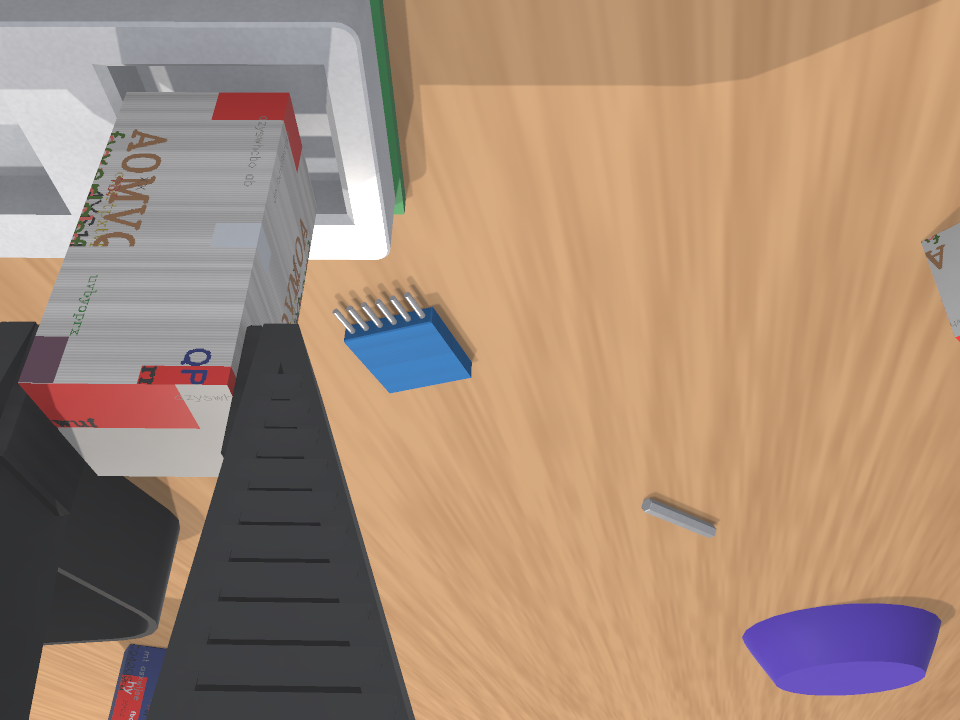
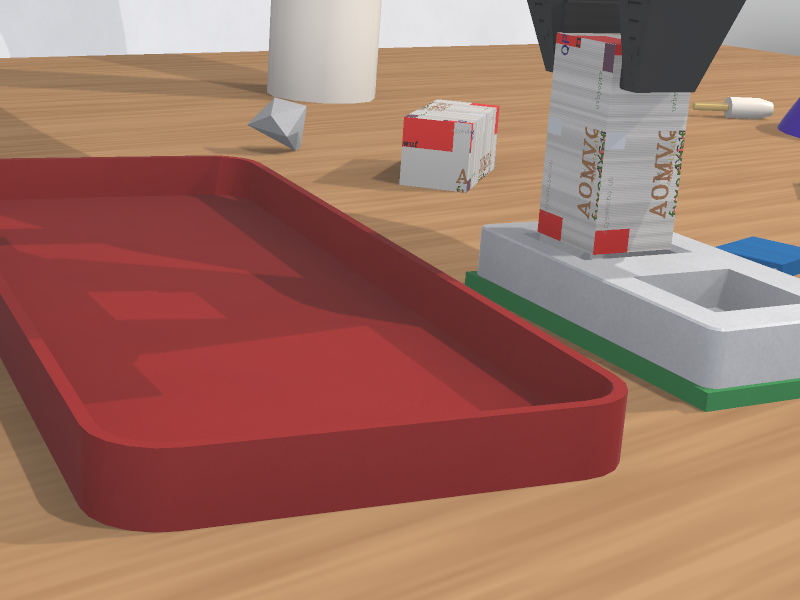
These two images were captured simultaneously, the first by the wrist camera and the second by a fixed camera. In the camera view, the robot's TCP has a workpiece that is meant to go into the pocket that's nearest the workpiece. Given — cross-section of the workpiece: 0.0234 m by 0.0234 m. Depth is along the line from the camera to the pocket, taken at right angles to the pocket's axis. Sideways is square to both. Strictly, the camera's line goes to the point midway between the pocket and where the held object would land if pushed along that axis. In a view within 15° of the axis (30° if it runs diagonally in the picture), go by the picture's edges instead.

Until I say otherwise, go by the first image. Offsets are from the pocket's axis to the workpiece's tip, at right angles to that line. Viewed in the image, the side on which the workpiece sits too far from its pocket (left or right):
Left
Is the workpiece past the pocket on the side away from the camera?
Yes
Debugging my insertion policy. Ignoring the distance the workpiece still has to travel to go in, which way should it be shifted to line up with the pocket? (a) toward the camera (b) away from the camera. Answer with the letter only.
a
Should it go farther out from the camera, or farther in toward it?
Farther in toward the camera, 0.7 mm.
